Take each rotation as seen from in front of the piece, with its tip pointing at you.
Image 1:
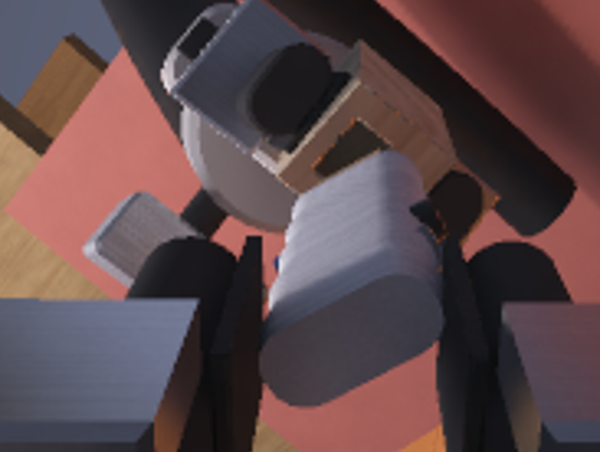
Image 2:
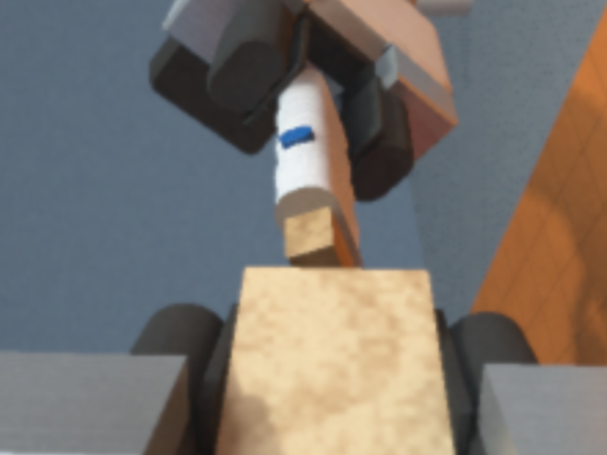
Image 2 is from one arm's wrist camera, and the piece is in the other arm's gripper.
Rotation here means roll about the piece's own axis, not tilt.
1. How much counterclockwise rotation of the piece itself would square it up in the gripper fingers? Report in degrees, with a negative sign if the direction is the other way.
+30.8
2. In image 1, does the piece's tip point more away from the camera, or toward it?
Away
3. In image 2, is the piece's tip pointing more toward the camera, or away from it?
Toward
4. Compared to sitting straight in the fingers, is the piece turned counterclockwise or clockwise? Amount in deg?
Clockwise, 30.8 degrees
